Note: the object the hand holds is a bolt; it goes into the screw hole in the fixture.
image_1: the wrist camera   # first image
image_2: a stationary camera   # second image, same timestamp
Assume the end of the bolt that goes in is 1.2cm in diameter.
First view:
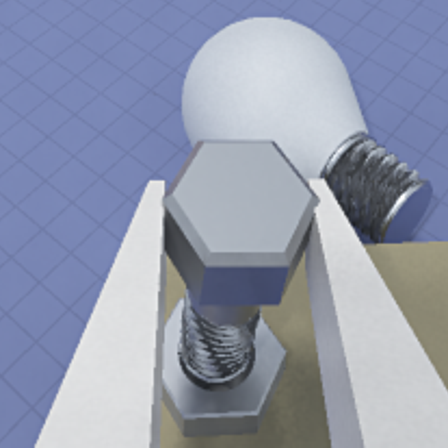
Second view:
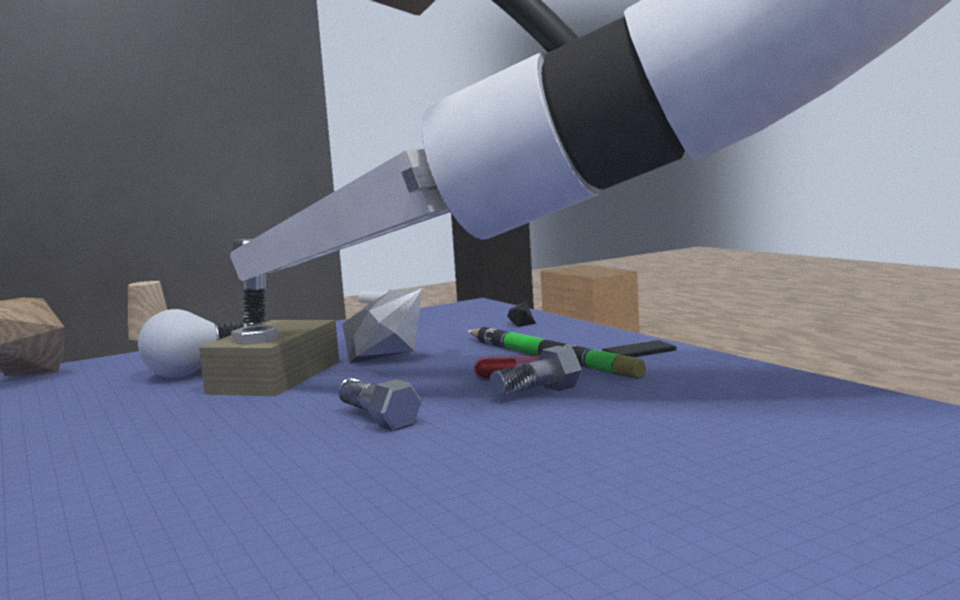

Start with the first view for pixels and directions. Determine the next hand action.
Tilt the bolt's top 5 deg left and 4 deg farther from the camera, pivoting on its lower end. Move the bolt 0.7 mm farther from the camera. Then push it straight in.

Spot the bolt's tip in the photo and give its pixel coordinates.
(214, 346)

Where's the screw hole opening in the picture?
(216, 352)

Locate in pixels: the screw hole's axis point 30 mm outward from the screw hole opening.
(217, 240)

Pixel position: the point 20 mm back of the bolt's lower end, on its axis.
(226, 283)

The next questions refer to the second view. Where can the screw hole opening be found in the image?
(254, 328)

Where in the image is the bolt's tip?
(254, 323)

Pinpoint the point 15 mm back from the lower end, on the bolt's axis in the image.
(254, 294)

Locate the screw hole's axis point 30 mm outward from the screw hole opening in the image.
(247, 271)

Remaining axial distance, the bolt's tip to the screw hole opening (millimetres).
3.0 mm

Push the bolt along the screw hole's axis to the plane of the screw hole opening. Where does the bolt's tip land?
(254, 329)

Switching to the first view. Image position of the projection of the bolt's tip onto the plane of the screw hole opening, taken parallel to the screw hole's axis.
(214, 356)

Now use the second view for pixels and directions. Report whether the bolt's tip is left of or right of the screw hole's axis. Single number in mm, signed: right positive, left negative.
+0.4

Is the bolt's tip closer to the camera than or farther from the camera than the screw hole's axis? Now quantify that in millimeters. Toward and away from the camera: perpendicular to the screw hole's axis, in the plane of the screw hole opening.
0.6 mm closer

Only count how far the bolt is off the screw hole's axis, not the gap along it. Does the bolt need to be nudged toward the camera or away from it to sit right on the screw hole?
Away from it
